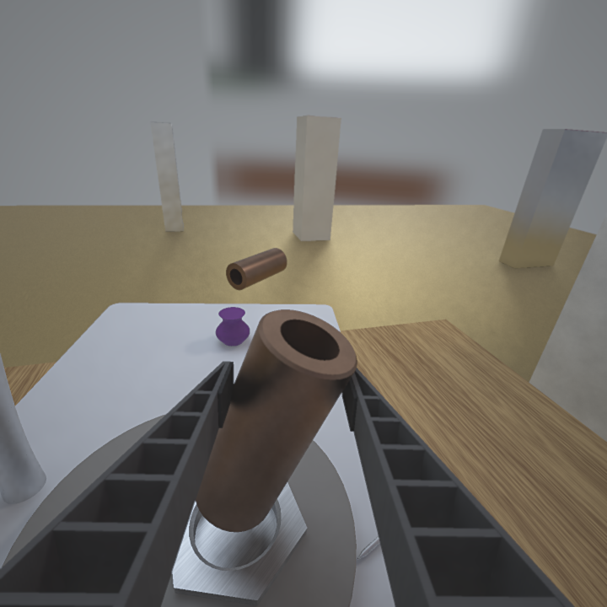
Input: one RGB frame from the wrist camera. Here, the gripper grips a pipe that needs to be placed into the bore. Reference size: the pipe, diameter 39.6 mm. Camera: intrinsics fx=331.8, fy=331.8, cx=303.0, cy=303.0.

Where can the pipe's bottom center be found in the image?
(235, 488)
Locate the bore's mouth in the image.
(236, 518)
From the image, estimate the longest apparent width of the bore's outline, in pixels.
91
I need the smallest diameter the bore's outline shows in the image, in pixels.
78
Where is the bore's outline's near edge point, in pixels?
(239, 564)
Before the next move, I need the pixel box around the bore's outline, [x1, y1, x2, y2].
[193, 480, 277, 565]
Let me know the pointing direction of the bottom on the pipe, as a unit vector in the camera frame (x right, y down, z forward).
[-0.38, 0.82, 0.43]
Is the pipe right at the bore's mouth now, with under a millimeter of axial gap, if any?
No
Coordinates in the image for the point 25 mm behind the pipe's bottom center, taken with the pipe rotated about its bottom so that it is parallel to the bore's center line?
(232, 453)
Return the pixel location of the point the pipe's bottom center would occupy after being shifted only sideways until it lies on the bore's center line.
(234, 493)
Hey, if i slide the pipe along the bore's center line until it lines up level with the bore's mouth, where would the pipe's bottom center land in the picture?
(236, 512)
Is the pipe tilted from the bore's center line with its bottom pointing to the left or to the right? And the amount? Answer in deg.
19° left
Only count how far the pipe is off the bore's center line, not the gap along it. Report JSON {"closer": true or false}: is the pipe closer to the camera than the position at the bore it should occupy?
{"closer": false}
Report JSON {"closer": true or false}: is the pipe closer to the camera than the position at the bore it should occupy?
{"closer": false}
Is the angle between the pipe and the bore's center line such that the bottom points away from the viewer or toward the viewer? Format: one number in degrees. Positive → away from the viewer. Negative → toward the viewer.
+5
